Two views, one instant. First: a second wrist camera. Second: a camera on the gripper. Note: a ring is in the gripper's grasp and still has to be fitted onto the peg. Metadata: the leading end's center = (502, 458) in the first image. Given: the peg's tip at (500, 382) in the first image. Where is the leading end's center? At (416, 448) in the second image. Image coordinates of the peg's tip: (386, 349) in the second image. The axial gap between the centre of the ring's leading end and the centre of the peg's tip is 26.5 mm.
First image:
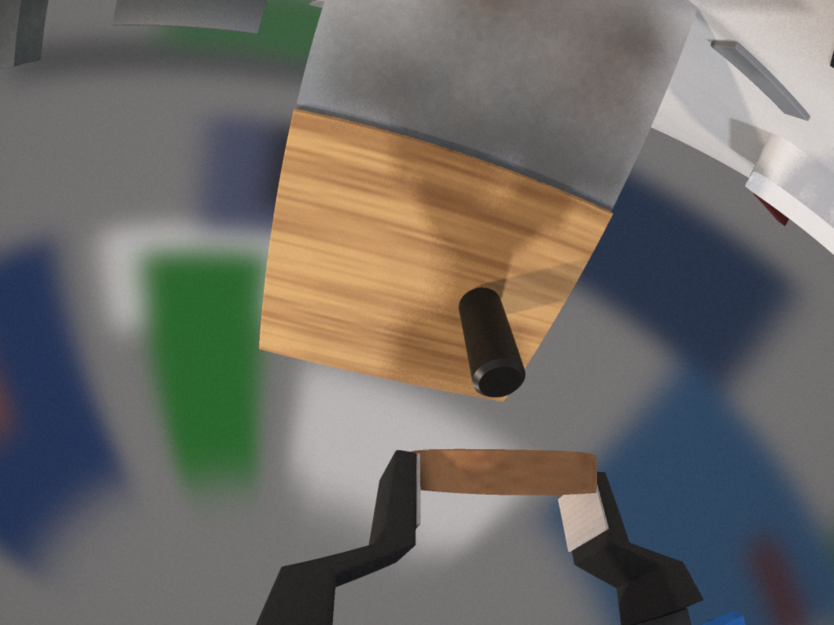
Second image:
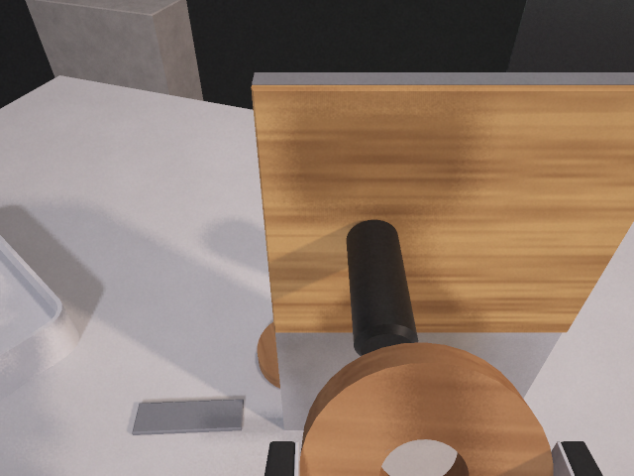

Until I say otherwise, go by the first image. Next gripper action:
Tilt the ring's back end 14° right and 28° to the near side, pivoting on its leading end. Shift the ring 3.9 mm right. Then guide it straight on.
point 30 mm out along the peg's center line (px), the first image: (519, 465)
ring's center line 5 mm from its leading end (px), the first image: (501, 477)
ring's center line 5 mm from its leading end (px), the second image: (420, 464)
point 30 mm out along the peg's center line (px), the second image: (402, 470)
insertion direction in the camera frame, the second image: [0.00, -0.68, 0.73]
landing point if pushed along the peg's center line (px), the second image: (400, 344)
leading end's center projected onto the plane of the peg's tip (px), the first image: (487, 386)

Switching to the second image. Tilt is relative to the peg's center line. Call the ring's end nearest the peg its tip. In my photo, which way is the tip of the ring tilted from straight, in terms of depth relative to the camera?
Away from the camera
